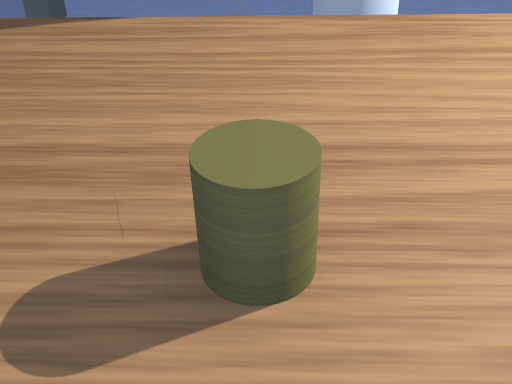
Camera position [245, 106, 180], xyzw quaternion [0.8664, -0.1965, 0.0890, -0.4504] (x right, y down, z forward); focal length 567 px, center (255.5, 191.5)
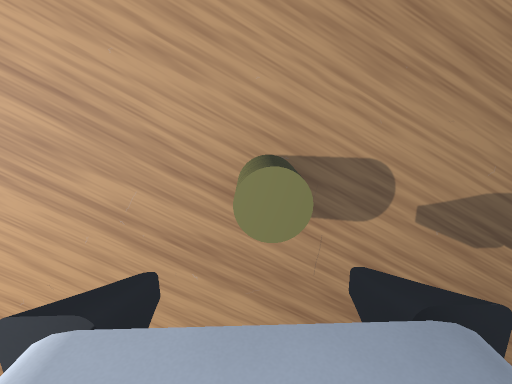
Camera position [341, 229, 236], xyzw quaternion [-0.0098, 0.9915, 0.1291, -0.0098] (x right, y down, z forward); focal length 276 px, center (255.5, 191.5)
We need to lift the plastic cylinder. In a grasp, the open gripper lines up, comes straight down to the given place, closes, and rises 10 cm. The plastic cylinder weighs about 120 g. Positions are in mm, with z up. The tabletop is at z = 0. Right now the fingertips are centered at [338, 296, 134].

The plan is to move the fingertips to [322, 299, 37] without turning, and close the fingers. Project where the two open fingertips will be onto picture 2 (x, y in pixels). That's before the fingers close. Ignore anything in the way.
[221, 215] and [325, 212]

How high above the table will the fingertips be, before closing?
37 mm

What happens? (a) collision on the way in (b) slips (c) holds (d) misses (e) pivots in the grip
c

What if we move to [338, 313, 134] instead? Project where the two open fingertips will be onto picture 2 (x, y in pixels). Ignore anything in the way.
[161, 318] and [345, 313]

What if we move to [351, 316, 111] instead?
[151, 292] and [305, 288]

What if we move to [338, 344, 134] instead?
[166, 376] and [338, 371]

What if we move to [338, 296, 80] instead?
[187, 233] and [319, 230]
